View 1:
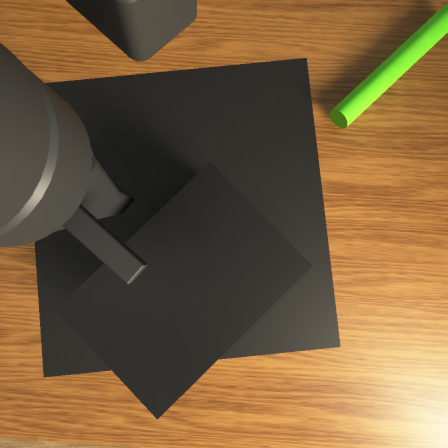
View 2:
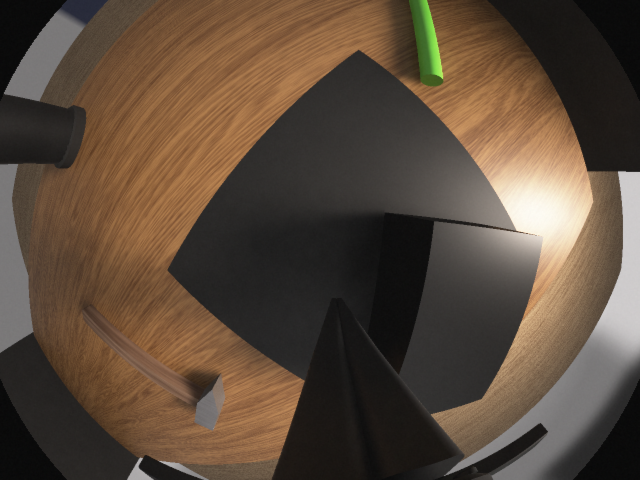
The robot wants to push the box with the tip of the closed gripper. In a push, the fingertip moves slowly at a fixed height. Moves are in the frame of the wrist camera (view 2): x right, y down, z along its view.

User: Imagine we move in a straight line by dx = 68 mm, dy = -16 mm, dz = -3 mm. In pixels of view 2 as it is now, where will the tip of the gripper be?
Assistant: [432, 280]

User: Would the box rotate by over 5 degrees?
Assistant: Yes.

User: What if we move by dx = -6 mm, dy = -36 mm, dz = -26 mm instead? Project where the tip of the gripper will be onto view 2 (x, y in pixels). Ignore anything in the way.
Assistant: [330, 257]

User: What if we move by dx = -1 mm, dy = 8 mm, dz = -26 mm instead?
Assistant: [336, 334]
